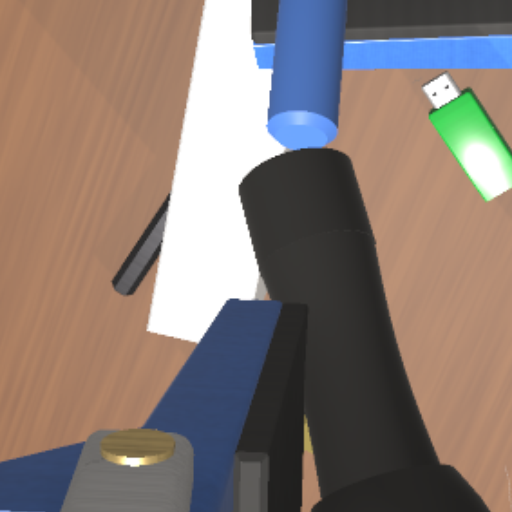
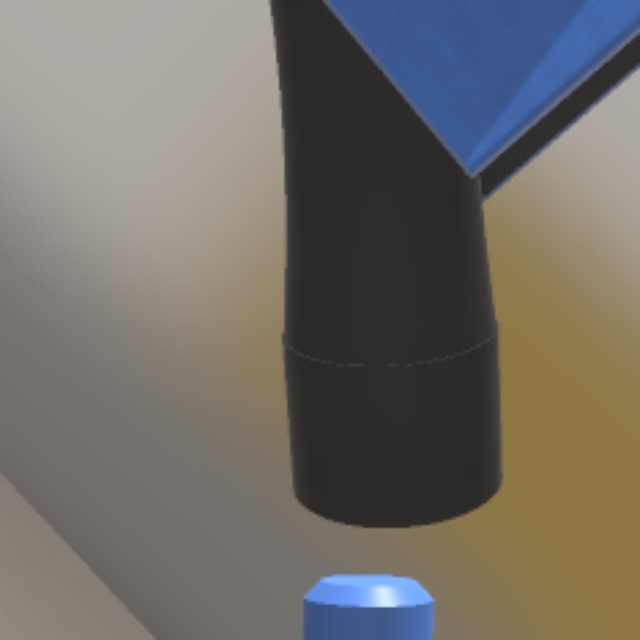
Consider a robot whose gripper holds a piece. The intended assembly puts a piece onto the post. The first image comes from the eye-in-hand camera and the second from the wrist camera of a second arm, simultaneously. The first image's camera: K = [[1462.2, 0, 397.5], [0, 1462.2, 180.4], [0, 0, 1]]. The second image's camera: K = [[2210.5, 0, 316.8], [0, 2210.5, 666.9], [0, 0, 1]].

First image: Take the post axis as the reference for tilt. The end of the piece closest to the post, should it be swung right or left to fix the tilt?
It should be swung right.

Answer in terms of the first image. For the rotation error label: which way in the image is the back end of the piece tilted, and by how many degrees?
Right, 19°

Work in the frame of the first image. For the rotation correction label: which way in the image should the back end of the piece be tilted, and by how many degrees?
Left, 19°

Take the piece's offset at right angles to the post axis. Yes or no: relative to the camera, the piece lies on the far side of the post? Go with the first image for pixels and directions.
No

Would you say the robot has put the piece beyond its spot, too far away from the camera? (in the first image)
No

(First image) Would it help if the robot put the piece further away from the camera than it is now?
Yes

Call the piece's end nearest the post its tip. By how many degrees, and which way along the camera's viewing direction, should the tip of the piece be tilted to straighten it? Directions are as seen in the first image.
2° away from the camera

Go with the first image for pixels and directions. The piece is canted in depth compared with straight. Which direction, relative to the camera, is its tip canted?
Toward the camera

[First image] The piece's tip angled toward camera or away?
toward
